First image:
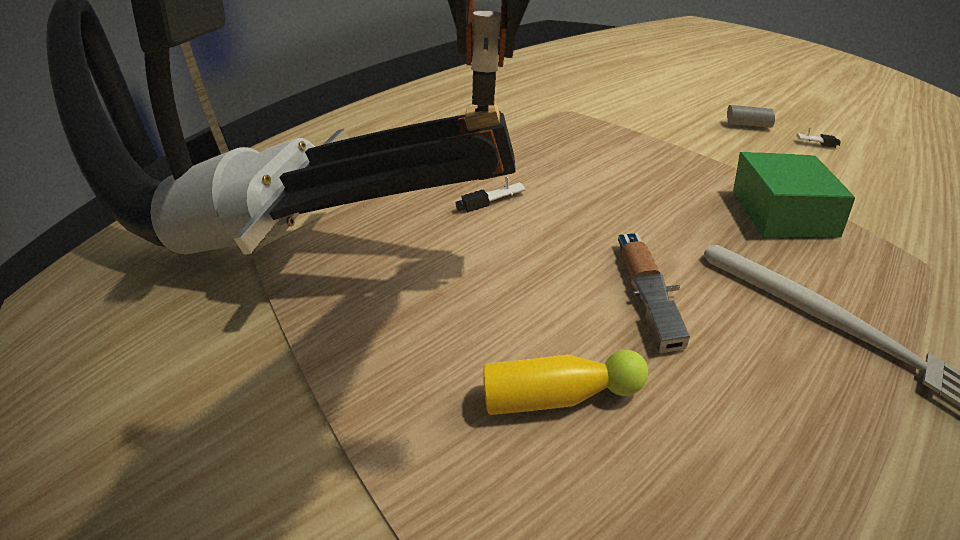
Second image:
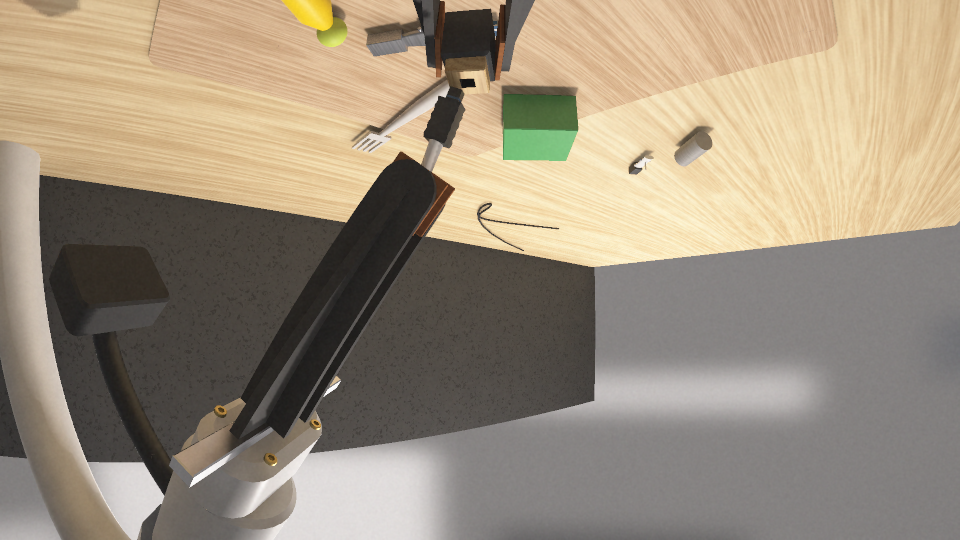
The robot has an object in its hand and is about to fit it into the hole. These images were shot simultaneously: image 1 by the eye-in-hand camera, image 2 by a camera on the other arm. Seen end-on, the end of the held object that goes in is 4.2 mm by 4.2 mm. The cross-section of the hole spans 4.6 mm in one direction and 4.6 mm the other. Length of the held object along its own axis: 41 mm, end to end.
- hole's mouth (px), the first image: (480, 109)
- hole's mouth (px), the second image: (467, 83)
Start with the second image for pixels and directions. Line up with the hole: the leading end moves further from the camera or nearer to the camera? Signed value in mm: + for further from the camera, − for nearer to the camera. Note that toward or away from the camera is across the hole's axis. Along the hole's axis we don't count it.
-2
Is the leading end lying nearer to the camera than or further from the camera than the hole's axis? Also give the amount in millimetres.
further, 2 mm
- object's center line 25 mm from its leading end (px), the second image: (429, 162)
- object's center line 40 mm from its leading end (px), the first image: (487, 16)
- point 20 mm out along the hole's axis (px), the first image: (466, 61)
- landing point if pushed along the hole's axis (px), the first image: (483, 111)
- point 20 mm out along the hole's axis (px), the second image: (464, 136)
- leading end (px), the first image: (482, 107)
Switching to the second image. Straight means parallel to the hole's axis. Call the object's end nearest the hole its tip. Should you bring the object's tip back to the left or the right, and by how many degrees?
The left, 17.4°
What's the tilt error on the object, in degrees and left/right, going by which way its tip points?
17.4° right
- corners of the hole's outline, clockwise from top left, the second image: (459, 79), (474, 78), (476, 87), (461, 88)
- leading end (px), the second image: (457, 89)
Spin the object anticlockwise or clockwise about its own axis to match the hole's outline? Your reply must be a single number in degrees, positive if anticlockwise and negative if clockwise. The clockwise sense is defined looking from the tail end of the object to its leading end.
+3.0
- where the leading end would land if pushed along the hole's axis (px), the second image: (457, 86)
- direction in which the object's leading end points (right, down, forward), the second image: [0.35, -0.93, -0.10]
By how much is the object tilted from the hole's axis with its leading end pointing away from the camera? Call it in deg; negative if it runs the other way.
-21.4
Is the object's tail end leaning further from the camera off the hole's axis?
yes
